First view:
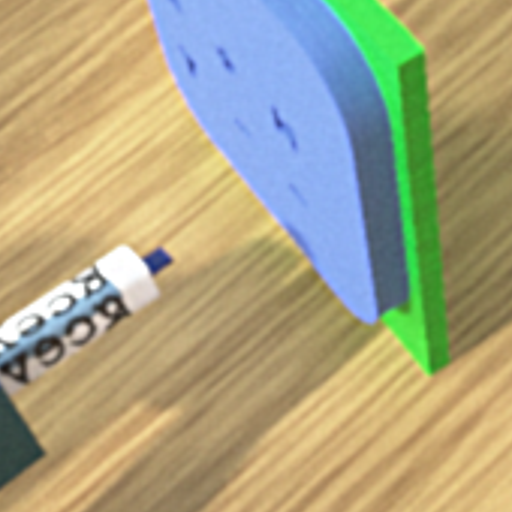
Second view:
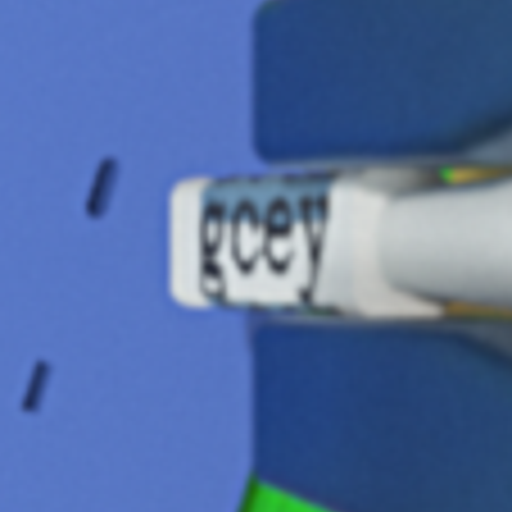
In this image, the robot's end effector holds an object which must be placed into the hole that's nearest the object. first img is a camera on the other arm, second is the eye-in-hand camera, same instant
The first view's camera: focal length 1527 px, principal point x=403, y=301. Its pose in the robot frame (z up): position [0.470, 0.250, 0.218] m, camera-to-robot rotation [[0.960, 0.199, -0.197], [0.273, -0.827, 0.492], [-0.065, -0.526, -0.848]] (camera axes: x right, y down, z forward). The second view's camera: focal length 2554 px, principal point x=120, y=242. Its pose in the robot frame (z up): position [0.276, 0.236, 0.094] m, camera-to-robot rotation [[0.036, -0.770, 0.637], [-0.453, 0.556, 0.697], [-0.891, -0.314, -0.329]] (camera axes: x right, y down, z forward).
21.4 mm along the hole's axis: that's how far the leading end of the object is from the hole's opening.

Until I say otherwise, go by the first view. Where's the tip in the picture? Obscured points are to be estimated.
x=167, y=254
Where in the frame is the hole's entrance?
x=298, y=195
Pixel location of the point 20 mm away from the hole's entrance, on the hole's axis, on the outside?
x=185, y=262
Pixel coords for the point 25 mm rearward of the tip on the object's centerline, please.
x=24, y=348
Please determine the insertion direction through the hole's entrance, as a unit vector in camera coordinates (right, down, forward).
[0.82, -0.51, 0.26]
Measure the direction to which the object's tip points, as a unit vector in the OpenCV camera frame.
[0.78, -0.55, 0.28]
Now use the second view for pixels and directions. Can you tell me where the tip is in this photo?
x=190, y=242
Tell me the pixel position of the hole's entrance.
x=103, y=187
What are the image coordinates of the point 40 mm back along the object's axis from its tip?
x=460, y=242
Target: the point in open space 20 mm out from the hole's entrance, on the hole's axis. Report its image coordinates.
x=194, y=198
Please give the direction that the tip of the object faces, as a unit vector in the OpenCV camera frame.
[-0.35, 0.00, 0.94]
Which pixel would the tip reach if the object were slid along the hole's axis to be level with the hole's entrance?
x=92, y=226
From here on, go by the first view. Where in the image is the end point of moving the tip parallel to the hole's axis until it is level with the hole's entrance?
x=287, y=183
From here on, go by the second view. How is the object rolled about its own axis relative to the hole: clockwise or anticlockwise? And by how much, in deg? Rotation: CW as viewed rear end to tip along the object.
Anticlockwise, 18°
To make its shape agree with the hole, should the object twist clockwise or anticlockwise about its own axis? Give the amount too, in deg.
Clockwise, 18°
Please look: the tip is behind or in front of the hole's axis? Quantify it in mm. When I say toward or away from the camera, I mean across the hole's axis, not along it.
0 mm
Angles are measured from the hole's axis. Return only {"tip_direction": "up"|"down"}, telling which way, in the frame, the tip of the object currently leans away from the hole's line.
{"tip_direction": "down"}
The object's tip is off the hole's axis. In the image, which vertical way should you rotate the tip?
Up
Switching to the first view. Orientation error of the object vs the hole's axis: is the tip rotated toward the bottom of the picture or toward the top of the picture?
Up
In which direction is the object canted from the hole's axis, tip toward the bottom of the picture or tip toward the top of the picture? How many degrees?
Up, 3°
